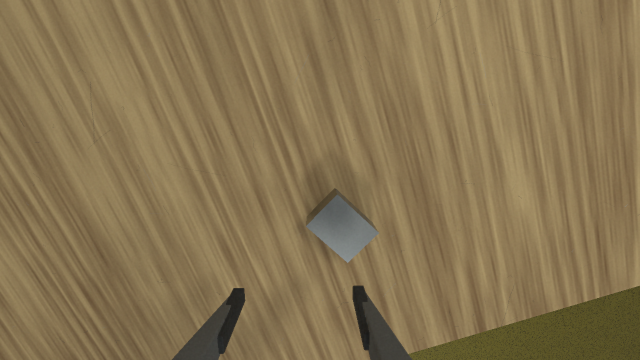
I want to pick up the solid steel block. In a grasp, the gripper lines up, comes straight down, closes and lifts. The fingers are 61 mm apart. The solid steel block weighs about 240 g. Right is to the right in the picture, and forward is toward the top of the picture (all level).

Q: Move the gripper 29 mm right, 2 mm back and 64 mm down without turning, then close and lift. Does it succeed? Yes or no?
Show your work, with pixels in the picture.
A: Open fingertips: (302, 245) and (375, 243)
Their height above the table: 4 mm
Way in: clear.
The fingers overlap it by 17 mm from their tips.
They only catch its edge, so the first finger pushes it aside.
Answer: No
